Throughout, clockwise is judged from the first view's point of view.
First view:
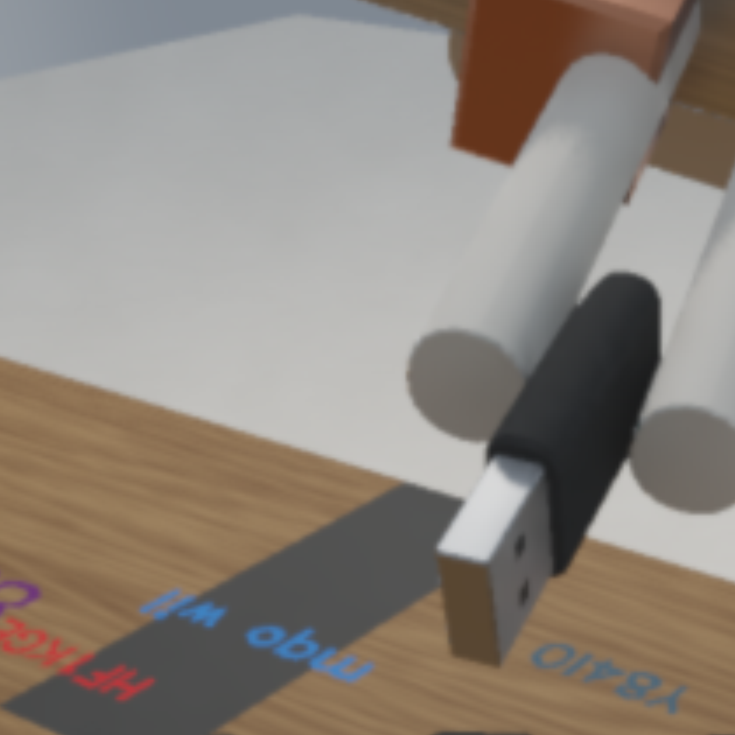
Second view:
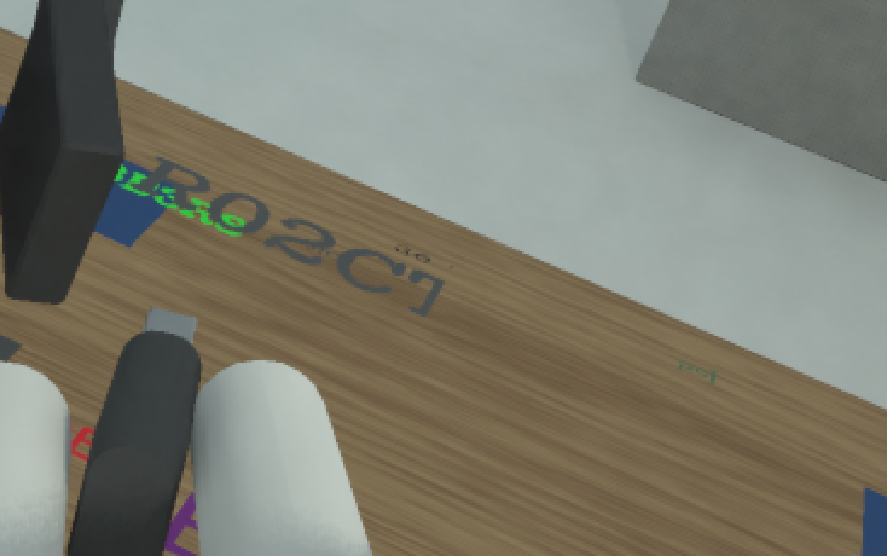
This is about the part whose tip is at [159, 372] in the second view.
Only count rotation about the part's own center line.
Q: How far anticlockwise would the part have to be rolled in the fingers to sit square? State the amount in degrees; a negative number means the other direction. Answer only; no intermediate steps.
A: -13
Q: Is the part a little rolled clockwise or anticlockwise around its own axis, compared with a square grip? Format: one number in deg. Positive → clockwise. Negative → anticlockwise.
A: -13
